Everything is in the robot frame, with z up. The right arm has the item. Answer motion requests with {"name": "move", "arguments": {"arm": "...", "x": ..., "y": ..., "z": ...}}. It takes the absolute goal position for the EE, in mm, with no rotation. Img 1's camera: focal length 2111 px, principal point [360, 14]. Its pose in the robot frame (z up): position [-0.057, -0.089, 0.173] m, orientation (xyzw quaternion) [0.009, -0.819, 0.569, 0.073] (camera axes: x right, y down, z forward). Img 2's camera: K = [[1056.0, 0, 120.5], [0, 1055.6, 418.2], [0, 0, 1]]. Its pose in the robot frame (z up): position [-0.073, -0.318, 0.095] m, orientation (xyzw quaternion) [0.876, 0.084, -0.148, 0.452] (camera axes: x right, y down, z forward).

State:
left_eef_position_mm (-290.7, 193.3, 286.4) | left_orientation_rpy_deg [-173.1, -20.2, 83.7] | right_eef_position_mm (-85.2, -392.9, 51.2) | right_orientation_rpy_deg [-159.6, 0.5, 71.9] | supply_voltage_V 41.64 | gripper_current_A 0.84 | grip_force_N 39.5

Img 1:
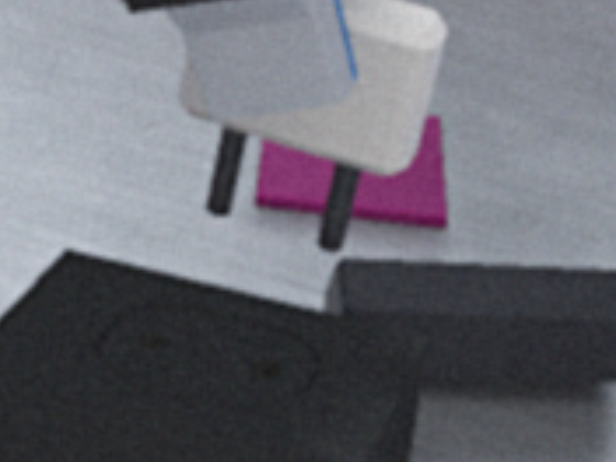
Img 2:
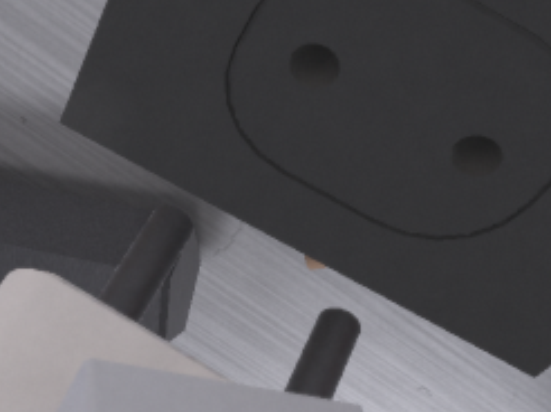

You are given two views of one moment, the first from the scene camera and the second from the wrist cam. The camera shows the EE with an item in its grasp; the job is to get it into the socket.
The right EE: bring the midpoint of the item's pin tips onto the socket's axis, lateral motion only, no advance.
{"name": "move", "arguments": {"arm": "right", "x": -76.9, "y": -386.3, "z": 51.2}}
